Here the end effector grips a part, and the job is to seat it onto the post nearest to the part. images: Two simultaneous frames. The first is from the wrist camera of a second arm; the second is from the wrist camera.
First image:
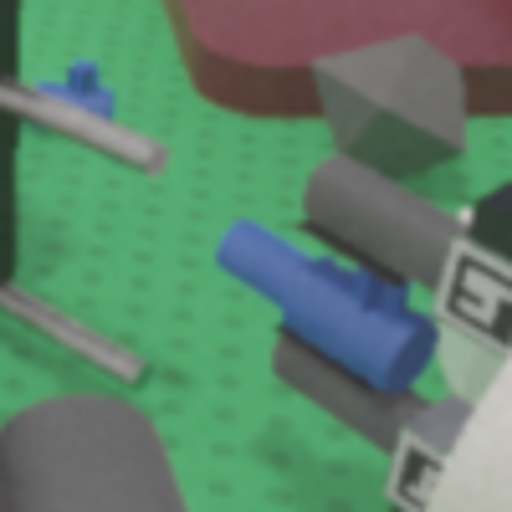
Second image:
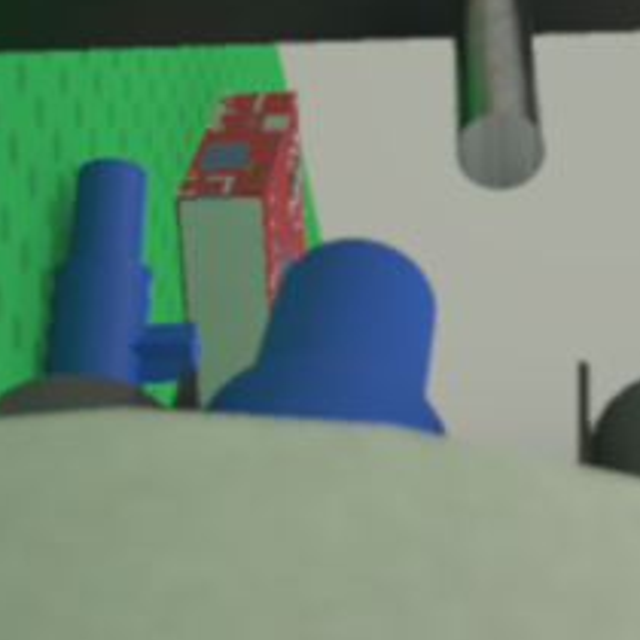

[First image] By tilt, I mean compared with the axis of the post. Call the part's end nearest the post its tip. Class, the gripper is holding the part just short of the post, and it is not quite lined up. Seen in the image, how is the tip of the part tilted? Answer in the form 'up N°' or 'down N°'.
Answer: up 7°
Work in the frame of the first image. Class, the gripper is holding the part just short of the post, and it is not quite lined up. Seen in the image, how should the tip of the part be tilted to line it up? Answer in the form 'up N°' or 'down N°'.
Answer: down 7°
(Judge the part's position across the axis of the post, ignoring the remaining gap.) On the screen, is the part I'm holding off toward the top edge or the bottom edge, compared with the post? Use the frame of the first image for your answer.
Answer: bottom
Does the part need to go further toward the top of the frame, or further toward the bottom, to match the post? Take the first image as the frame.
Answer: Further toward the top
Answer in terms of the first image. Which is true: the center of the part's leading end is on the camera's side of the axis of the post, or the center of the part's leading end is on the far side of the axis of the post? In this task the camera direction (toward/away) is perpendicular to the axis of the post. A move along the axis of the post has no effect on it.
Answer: Far side
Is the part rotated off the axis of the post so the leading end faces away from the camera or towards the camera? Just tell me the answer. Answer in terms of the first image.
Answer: Away
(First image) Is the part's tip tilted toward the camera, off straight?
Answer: No.
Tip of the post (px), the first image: (157, 161)
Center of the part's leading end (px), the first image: (234, 243)
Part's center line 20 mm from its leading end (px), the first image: (316, 296)
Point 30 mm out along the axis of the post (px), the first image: (285, 218)
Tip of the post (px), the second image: (500, 152)
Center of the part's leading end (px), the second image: (356, 307)
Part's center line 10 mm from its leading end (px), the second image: (339, 386)
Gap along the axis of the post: 19 mm
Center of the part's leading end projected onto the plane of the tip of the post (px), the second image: (366, 163)
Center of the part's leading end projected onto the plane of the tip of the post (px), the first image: (155, 206)
